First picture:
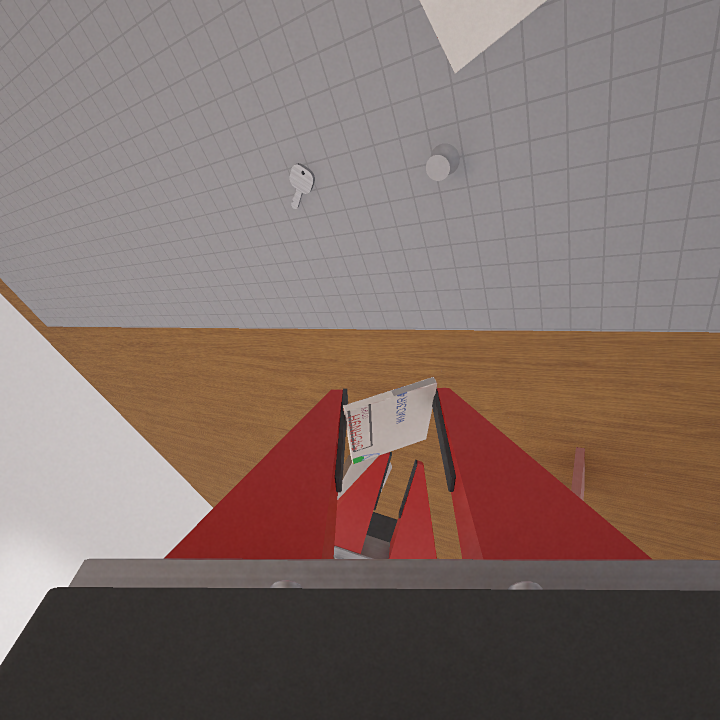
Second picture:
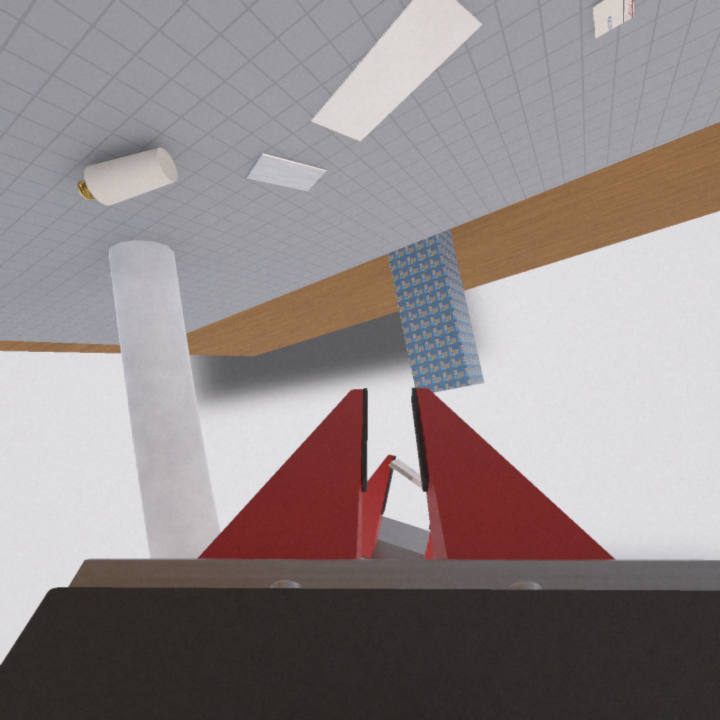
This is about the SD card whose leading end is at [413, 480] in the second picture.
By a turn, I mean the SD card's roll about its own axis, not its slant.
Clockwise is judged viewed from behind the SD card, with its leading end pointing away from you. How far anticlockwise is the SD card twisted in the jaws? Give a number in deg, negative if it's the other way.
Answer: 20
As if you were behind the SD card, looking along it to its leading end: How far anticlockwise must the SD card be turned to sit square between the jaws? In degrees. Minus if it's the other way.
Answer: -20
